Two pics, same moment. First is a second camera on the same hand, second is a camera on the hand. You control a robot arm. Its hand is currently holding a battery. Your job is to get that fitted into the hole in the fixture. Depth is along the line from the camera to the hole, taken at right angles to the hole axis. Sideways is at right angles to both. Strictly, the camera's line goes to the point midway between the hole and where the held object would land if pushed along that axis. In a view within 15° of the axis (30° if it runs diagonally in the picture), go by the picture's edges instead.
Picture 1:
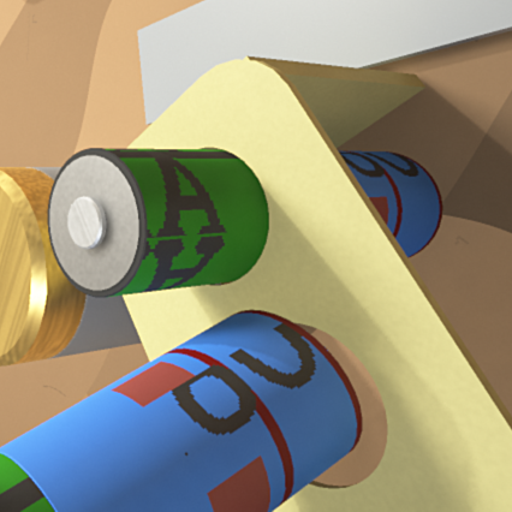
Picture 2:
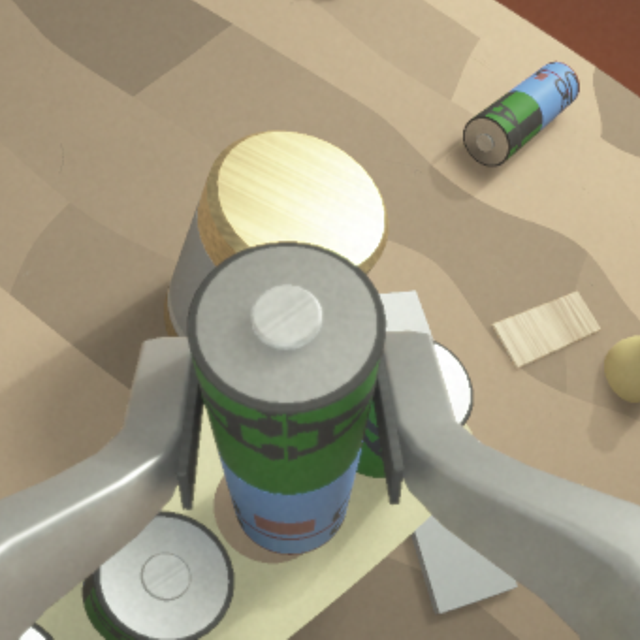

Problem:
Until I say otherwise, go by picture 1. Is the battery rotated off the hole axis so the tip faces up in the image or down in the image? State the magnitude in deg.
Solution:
up, 14.3°

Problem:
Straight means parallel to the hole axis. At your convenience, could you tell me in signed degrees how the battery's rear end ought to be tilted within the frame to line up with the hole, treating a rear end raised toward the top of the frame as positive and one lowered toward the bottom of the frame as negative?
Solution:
+14.3°

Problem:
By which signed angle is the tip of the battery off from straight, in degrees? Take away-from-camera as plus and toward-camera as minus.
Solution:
-11.3°
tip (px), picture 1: (284, 381)
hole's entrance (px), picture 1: (302, 403)
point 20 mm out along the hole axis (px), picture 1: (198, 430)
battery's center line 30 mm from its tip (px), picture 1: (113, 494)
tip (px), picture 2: (290, 501)
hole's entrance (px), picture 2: (269, 508)
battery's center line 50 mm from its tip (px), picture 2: (288, 396)
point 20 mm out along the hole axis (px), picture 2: (303, 480)
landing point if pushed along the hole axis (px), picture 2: (285, 505)
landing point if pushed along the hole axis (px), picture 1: (299, 378)
